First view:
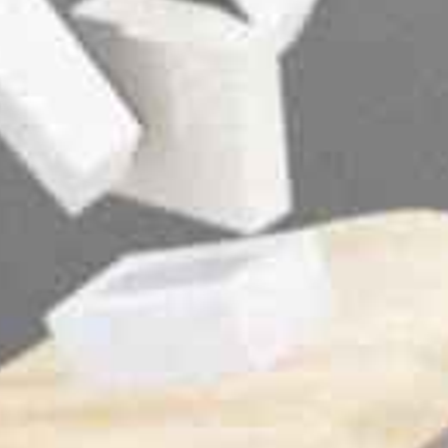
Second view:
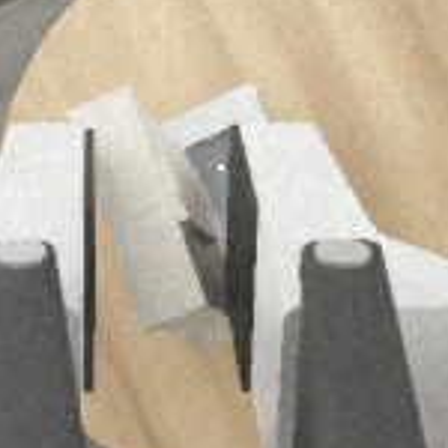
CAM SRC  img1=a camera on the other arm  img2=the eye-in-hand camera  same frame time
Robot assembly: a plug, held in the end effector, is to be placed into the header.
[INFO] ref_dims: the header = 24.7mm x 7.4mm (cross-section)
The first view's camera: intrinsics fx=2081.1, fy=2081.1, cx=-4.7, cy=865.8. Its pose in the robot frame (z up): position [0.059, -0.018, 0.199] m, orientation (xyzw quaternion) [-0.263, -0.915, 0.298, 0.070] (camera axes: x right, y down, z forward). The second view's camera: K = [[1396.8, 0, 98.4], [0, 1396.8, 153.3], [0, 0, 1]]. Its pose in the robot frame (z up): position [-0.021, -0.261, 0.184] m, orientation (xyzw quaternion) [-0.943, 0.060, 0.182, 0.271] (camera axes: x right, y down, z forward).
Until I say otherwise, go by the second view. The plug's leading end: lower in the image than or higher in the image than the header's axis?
lower

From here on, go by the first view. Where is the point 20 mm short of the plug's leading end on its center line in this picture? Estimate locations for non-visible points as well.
(175, 31)

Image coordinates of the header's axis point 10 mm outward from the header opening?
(139, 196)

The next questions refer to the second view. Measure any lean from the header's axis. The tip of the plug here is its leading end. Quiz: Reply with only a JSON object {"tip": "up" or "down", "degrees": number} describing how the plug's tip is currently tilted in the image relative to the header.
{"tip": "down", "degrees": 16}

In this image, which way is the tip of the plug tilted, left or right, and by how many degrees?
Right, 10 degrees

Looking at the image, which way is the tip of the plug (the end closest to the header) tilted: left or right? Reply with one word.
right

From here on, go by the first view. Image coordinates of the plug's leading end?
(195, 200)

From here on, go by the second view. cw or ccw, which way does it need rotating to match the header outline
ccw

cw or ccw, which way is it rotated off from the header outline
cw

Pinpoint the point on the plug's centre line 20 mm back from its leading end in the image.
(139, 208)

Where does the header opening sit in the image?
(250, 230)

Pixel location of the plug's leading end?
(192, 249)

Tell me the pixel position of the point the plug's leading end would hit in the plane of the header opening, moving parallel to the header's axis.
(197, 245)

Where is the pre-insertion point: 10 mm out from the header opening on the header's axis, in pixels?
(244, 235)

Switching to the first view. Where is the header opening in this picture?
(173, 275)

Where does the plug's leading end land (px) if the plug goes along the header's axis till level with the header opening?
(214, 247)

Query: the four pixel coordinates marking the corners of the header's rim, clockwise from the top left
(85, 299), (125, 269), (266, 249), (224, 281)

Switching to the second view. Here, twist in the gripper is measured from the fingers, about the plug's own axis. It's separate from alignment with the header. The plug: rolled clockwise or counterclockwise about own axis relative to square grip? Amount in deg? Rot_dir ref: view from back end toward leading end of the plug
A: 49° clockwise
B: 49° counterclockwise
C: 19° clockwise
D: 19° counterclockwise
D

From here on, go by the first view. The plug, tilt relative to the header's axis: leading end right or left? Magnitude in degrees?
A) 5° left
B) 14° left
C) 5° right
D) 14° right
B

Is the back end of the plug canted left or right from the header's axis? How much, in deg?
right, 14°

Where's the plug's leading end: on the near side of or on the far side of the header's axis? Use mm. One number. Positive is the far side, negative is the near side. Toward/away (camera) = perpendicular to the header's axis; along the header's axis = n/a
4

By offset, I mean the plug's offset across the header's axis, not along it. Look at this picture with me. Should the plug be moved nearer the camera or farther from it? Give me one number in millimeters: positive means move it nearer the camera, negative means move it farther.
+4 mm
